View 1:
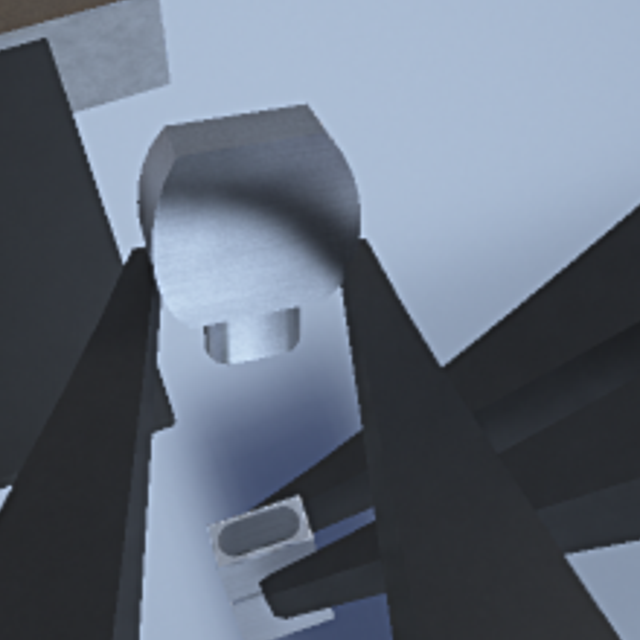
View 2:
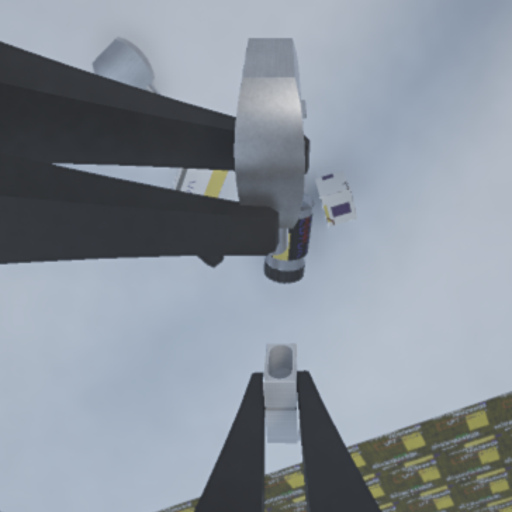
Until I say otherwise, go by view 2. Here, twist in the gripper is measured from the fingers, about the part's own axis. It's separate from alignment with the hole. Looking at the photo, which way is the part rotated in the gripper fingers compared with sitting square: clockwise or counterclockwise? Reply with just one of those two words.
counterclockwise
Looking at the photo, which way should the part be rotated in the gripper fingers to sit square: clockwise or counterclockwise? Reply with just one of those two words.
clockwise
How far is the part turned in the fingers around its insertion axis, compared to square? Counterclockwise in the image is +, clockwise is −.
14°
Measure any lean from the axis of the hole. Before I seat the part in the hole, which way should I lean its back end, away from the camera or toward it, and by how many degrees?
Away from the camera, by 10 degrees.
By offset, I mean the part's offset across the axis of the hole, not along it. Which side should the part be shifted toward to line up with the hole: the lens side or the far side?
the far side
